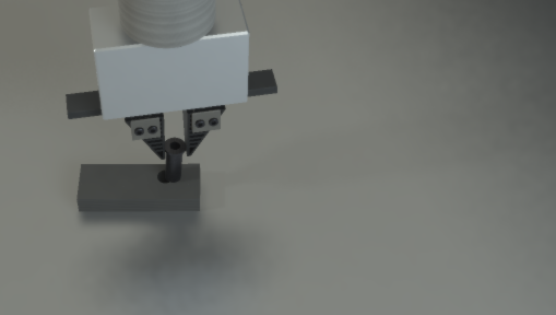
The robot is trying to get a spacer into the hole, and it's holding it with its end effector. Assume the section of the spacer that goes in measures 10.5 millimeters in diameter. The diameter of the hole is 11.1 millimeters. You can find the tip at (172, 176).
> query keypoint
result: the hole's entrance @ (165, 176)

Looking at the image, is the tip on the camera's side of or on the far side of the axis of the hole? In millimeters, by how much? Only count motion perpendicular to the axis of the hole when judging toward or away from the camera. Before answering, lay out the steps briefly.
Tip at (172, 176), hole at (165, 176)
Gap along the axis ≈ 0.6 mm
Pushed straight in, it lands at (172, 177)
Its miss has a component of 0.9 px towards the camera
Scale that way ≈ 1.2 px/mm
Offset = 0.9 / 1.2 = 0.8 mm
Final answer: 0.8 mm to the camera's side
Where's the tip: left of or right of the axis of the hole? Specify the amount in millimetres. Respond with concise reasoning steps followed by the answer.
Tip at (172, 176), hole at (165, 176)
Gap along the axis ≈ 0.6 mm
Pushed straight in, it lands at (172, 177)
Its miss has a component of 7.4 px right
Scale that way ≈ 1.54 px/mm
Offset = 7.4 / 1.54 = 4.8 mm
Final answer: 4.8 mm right
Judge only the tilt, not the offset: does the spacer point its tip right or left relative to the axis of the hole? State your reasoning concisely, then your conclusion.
Tip at (172, 176)
20 mm back along its center line: (174, 155)
If it were straight, that would be at (171, 156)
The difference has a component of 2.6 px right
At about 1.58 px/mm, that's 2.6 / 1.58 = 1.6 mm
Its rear end leans asin(1.6 / 20) = 5° that way, so its tip points left
Final answer: left
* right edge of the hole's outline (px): (174, 175)
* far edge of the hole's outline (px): (165, 170)
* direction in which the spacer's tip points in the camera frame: [-0.07, 0.71, 0.70]
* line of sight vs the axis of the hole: 39°
